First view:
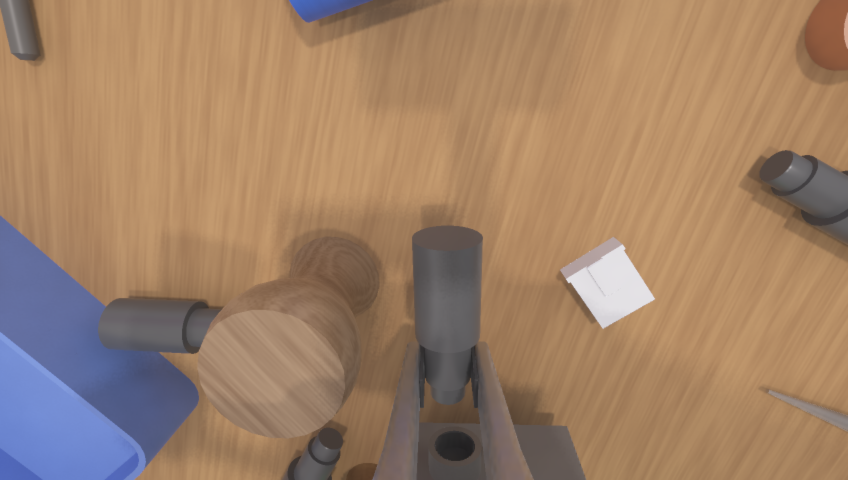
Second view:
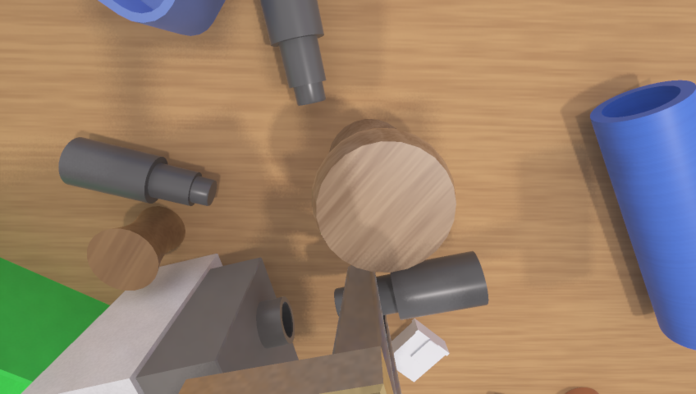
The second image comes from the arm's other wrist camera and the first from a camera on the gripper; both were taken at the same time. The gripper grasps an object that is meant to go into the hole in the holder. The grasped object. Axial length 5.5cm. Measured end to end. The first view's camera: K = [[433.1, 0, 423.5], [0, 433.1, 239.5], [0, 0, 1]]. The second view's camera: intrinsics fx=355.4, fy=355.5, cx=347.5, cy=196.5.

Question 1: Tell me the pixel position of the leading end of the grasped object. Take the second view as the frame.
[337, 303]

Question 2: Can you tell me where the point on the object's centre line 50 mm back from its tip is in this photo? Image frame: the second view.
[466, 279]

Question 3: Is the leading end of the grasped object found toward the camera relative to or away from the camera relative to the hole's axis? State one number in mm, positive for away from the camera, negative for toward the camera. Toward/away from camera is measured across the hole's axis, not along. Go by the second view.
-1

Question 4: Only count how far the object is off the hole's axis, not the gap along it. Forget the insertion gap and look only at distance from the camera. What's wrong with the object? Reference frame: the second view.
Too close to the camera.

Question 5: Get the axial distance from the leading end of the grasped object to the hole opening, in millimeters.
21 mm

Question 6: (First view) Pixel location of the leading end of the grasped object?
[447, 392]

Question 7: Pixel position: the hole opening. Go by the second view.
[287, 319]

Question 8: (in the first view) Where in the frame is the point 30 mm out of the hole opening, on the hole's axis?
[454, 369]

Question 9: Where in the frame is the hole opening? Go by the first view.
[454, 445]

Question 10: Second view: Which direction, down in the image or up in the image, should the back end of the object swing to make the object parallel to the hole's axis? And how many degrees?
up, 2°

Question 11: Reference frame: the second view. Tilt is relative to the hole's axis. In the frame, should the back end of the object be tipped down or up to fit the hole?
up

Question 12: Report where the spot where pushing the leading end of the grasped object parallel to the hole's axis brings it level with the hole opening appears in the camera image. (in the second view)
[285, 314]

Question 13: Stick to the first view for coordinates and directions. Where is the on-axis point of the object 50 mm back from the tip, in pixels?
[447, 252]

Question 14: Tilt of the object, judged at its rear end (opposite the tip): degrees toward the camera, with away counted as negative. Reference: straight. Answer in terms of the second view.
3°

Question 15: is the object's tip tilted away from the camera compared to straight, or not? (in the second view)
yes

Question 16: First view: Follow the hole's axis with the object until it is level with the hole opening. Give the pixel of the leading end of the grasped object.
[448, 445]

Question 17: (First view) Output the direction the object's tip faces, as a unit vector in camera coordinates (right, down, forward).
[0.02, 0.93, 0.36]

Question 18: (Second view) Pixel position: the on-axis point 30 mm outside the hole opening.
[360, 303]

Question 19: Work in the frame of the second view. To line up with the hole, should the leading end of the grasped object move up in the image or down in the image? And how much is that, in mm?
down, 2 mm

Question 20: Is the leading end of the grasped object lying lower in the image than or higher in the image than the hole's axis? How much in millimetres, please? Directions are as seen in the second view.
higher, 2 mm
